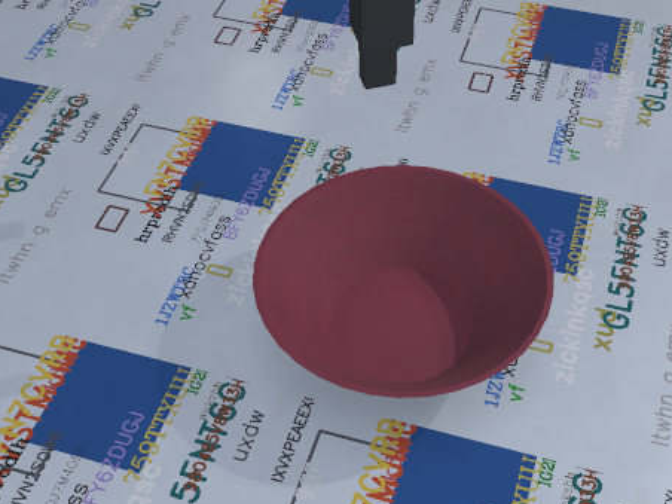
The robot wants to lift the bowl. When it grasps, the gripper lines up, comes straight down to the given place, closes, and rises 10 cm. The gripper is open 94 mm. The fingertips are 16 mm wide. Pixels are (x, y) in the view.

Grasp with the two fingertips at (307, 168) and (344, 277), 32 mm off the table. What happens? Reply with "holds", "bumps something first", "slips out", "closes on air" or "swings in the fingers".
swings in the fingers
